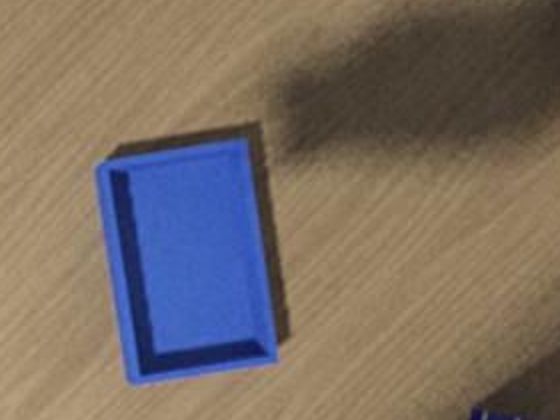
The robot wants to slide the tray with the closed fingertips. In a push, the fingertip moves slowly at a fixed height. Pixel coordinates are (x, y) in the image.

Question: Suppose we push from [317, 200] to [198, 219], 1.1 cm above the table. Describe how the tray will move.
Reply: It slides, and turns counterclockwise by about 15° (seen from above).
